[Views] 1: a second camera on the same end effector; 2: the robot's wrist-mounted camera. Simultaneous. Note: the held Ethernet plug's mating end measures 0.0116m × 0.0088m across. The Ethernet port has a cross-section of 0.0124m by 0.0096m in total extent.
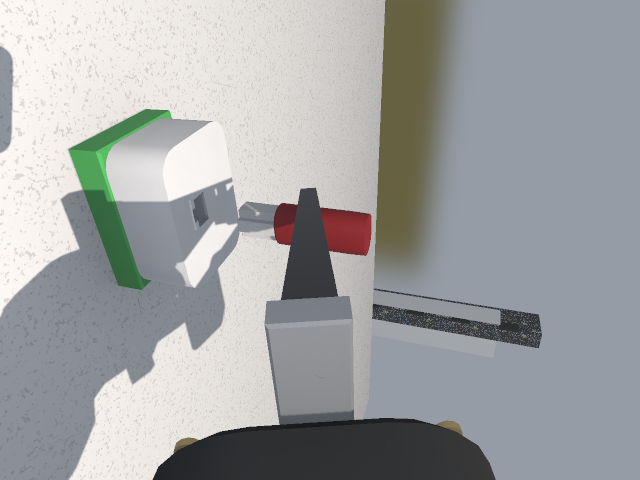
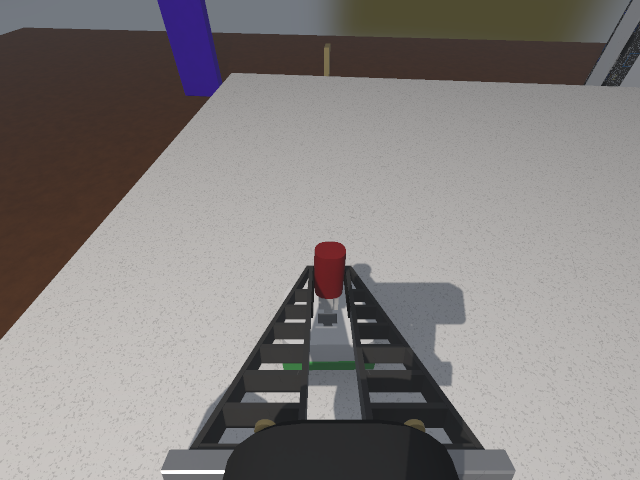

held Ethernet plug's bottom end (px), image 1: (243, 218)
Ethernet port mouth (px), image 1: (201, 209)
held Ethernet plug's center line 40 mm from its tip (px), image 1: (344, 231)
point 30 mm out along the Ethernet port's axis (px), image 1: (269, 217)
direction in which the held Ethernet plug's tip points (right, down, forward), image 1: [-0.95, -0.13, 0.27]
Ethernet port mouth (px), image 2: (327, 318)
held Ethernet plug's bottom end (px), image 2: (327, 305)
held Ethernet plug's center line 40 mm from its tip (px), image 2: (329, 261)
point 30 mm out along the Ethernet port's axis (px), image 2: (328, 291)
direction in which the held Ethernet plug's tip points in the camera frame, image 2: [-0.01, 0.71, 0.70]
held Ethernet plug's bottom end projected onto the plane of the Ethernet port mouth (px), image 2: (327, 322)
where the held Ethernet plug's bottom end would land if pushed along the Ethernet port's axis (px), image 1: (197, 212)
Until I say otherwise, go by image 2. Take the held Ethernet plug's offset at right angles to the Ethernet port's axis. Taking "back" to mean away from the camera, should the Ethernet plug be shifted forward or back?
back
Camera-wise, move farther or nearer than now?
Farther
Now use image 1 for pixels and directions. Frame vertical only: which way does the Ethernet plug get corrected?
Toward the top
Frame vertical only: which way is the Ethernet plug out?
Toward the bottom
